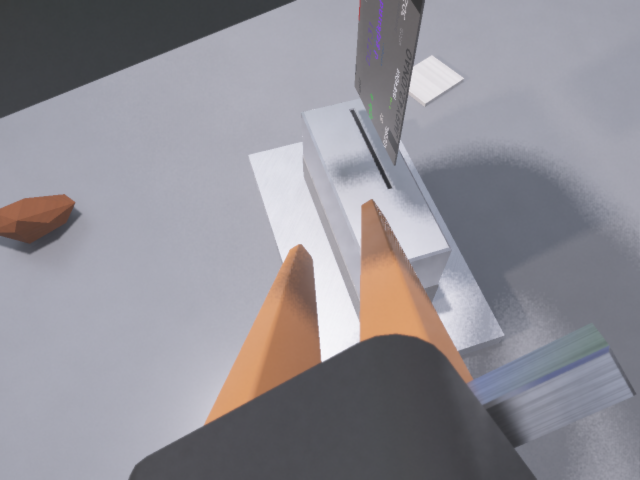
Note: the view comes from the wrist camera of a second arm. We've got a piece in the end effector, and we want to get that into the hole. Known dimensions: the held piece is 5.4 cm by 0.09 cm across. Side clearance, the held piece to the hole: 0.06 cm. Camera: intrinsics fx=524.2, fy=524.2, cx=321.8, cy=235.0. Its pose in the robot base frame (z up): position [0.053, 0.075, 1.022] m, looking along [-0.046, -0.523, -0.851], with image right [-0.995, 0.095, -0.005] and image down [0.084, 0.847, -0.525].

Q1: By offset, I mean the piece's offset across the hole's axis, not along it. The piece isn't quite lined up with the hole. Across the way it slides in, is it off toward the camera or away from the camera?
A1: toward

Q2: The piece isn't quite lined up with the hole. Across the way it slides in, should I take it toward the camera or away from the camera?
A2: away

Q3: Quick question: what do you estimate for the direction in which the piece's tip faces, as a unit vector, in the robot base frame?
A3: [0.00, 0.00, -1.00]

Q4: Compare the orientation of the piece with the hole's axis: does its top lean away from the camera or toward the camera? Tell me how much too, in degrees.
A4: 0.0°

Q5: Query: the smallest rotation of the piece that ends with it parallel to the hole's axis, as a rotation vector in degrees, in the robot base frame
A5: [0, 0, 0]

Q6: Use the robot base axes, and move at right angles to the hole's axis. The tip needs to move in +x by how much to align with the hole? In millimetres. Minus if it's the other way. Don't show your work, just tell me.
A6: 0.2

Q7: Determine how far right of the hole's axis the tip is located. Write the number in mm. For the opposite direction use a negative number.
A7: 0.5

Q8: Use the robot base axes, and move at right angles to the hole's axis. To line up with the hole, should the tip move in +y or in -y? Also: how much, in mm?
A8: -y, 1.3 mm

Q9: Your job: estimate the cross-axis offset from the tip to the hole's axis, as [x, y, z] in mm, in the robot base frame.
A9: [0.2, -1.3, 0.0]
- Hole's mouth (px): (370, 146)
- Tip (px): (373, 124)
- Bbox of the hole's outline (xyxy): [350, 108, 392, 188]
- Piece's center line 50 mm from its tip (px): (383, 35)
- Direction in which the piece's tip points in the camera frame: [0.01, 0.52, 0.85]
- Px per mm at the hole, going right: 2.0
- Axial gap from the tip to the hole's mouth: 17.6 mm
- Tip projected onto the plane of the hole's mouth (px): (371, 148)
